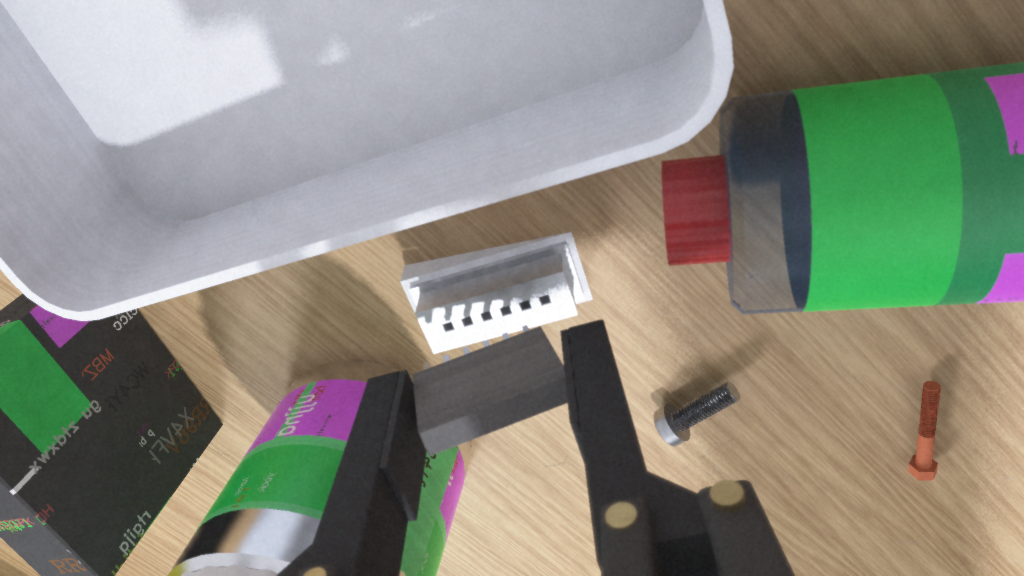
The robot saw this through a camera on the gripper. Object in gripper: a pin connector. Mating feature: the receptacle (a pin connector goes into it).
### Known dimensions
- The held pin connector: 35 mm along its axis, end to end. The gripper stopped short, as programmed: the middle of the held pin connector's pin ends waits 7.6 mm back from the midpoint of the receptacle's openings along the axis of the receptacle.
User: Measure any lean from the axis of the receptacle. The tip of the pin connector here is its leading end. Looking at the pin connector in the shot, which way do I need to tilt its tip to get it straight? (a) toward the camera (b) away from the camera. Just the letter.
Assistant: a
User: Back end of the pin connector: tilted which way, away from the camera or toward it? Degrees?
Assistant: Toward the camera, 12.3°
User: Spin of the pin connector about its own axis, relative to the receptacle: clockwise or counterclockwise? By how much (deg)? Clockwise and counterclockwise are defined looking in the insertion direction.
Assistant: clockwise, 0.9°
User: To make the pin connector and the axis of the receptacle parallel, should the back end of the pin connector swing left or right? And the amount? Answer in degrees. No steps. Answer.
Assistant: left, 9.3°
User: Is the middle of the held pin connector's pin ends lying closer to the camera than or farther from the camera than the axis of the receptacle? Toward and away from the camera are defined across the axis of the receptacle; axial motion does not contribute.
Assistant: farther
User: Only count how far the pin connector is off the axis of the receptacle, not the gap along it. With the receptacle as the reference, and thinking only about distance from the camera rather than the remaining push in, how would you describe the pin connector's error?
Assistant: Further from the camera than the target
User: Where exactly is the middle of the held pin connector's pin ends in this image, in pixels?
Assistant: (476, 346)
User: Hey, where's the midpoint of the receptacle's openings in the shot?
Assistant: (496, 314)
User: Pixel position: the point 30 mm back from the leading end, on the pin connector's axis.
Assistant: (495, 404)
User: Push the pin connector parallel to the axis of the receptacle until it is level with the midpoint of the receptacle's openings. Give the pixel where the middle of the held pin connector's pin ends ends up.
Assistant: (477, 328)
